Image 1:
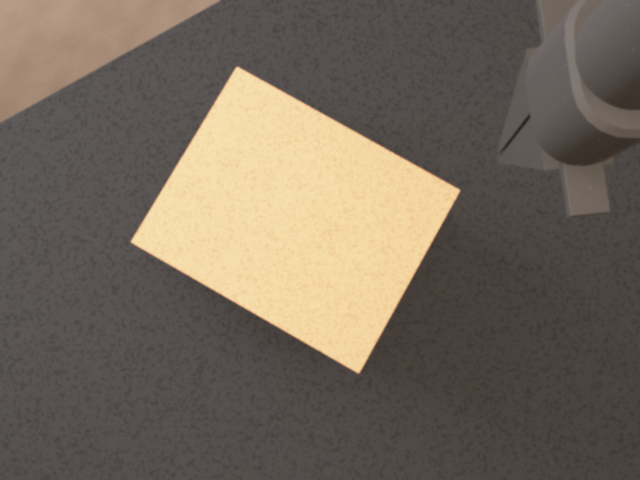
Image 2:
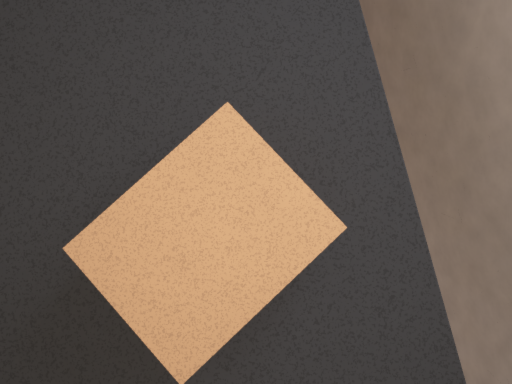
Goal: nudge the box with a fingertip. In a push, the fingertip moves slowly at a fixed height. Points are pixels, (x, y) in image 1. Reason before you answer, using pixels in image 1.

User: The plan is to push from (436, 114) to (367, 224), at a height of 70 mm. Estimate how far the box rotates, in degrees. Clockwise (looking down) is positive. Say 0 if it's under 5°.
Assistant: Center of mass: (298, 223)
Looking along the push, its line passes 50 mm left of the center of mass.
Pushing on the left turns it clockwise.
Answer: 20
